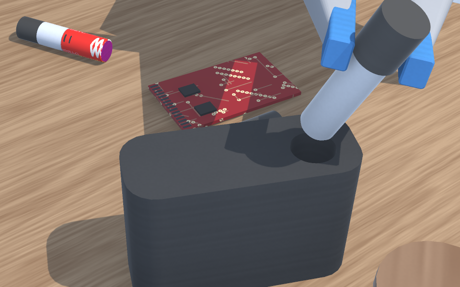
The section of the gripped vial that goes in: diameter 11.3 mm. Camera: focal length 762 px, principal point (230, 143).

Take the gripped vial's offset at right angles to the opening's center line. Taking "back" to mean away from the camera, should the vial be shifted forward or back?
forward

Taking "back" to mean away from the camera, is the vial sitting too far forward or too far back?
too far back

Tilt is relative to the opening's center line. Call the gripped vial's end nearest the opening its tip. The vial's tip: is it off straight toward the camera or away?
Away, by 12°.

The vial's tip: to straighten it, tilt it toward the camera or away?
Toward, by 12°.

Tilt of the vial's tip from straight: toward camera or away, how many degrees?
Away, 12°

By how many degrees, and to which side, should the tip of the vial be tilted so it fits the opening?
21° to the right

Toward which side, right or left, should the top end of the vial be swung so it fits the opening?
left

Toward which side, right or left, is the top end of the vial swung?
right
